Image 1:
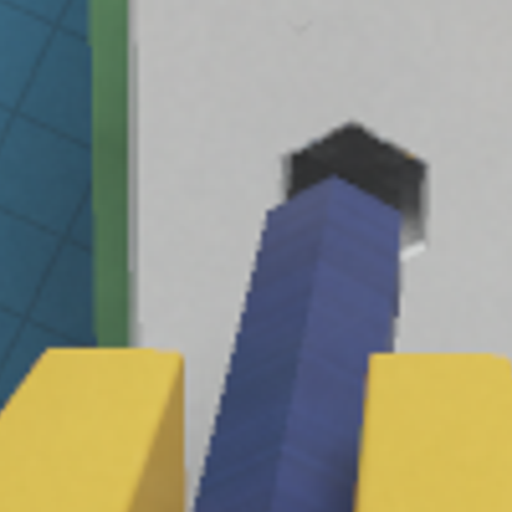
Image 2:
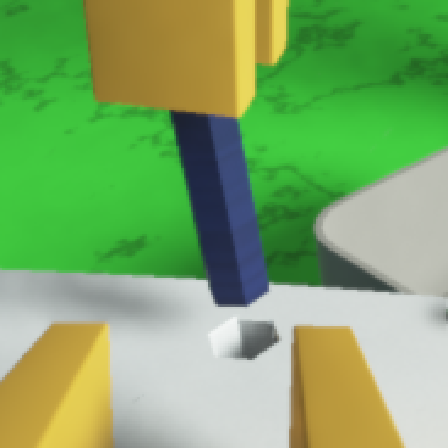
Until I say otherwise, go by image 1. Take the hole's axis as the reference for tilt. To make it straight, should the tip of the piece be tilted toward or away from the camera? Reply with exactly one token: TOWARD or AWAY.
AWAY
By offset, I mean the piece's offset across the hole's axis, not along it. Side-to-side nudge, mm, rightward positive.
0.6 mm
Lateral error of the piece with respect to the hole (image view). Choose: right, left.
Left
